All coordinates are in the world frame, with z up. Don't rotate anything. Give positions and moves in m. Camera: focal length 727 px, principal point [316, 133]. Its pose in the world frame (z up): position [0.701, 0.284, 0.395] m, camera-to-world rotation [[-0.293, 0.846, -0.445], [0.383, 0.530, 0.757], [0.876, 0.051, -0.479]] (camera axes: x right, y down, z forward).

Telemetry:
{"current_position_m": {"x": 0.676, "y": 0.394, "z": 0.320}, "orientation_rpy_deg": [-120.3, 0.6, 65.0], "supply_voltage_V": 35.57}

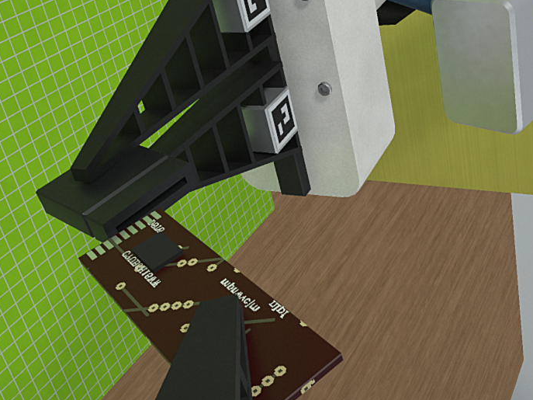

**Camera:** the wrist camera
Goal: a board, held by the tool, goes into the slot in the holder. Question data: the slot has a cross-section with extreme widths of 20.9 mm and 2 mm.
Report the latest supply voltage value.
35.57 V

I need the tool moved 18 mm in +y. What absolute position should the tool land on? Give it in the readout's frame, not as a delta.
{"x": 0.676, "y": 0.412, "z": 0.320}
